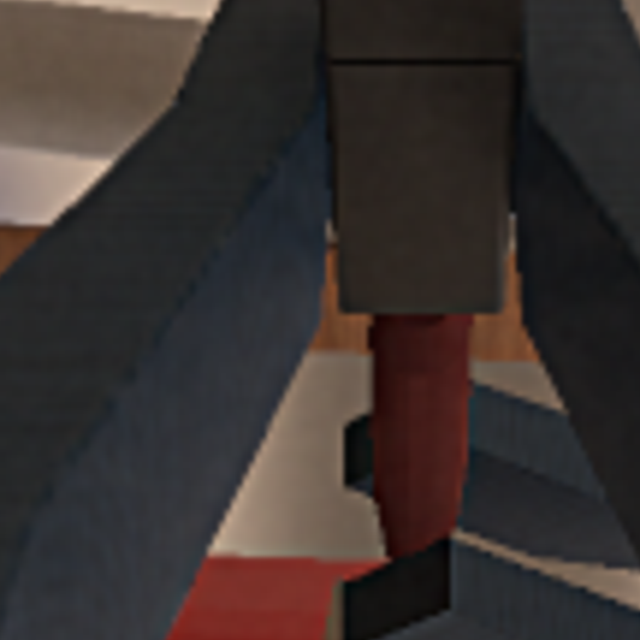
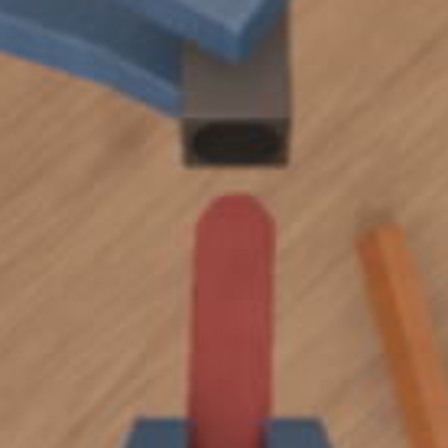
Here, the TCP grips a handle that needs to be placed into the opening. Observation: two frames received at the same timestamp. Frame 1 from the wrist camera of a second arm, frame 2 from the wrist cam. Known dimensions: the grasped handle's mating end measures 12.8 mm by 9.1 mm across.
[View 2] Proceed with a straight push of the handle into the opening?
No. Twist the handle 9 deg clockwise, as seen from its back end. Then guide it straight in.

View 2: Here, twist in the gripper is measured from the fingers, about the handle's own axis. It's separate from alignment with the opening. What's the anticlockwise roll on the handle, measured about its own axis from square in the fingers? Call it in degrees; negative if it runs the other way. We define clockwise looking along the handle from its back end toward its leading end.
+9
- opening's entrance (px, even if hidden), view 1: (421, 227)
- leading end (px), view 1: (421, 292)
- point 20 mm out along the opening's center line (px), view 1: (421, 339)
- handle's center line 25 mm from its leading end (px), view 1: (420, 425)
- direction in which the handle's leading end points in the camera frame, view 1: [0.00, -0.60, -0.80]
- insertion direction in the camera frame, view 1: [0.00, -0.58, -0.82]
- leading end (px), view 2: (236, 203)
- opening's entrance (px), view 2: (235, 144)
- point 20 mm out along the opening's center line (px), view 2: (236, 252)
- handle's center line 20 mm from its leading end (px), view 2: (232, 316)
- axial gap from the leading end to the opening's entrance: 11 mm
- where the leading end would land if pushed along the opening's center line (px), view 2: (235, 144)
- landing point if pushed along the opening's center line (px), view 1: (421, 227)
